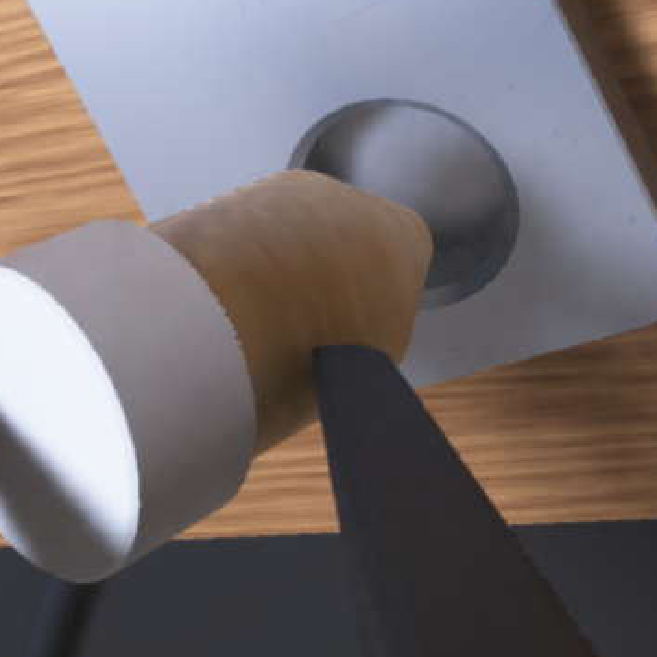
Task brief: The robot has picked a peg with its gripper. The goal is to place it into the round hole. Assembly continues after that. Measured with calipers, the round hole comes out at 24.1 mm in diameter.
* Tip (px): (405, 238)
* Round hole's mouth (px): (398, 206)
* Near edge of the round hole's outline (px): (429, 118)
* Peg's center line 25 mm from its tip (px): (247, 315)
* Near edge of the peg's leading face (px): (413, 211)
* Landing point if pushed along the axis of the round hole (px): (417, 200)
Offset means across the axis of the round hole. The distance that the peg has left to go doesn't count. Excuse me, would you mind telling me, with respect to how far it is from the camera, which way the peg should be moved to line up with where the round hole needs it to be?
Farther from the camera
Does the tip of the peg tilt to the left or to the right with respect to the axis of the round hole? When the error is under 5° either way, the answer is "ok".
Right
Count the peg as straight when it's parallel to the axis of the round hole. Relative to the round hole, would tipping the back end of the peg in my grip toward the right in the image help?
Yes
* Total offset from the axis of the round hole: 0.2 cm
